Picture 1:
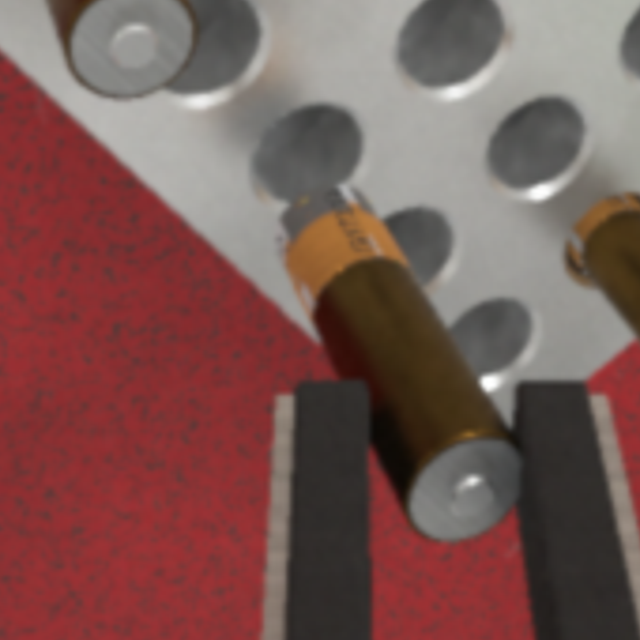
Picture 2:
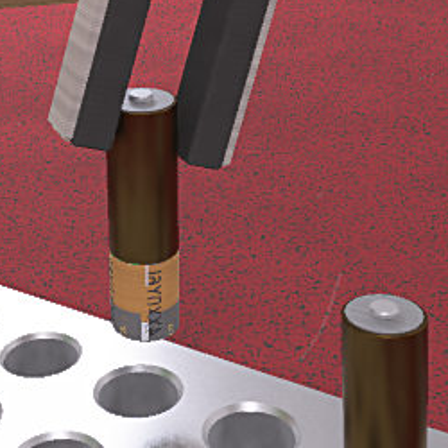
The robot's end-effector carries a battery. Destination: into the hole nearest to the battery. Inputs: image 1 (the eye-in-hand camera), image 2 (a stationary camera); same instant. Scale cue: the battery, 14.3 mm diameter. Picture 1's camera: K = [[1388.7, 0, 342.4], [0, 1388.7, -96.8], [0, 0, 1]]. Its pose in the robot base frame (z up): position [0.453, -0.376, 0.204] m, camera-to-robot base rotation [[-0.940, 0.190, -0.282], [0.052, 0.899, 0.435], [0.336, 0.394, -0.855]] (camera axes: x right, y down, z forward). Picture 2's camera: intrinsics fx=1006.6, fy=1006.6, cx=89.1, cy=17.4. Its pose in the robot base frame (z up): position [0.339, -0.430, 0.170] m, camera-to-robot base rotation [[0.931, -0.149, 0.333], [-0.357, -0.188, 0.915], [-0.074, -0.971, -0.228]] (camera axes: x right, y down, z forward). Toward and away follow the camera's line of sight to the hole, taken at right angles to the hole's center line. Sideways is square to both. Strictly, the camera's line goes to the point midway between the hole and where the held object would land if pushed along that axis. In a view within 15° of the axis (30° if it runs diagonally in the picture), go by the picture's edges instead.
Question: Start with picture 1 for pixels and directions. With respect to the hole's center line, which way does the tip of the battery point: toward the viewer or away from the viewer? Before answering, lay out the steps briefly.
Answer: If it were straight, the battery would be seen about 42° from end-on
It's seen about 38° from end-on
Its back end leans 42 - 38 = 4° toward the viewer, so its tip points away from the viewer
Answer: away
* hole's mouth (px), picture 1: (312, 159)
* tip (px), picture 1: (323, 228)
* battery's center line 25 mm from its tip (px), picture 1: (386, 341)
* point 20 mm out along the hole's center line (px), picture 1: (360, 242)
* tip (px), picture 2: (145, 323)
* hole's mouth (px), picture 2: (137, 390)
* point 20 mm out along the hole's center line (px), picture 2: (131, 303)
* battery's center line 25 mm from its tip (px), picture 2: (143, 215)
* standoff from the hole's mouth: 14.2 mm
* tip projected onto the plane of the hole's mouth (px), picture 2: (149, 383)
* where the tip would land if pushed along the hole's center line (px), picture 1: (292, 170)
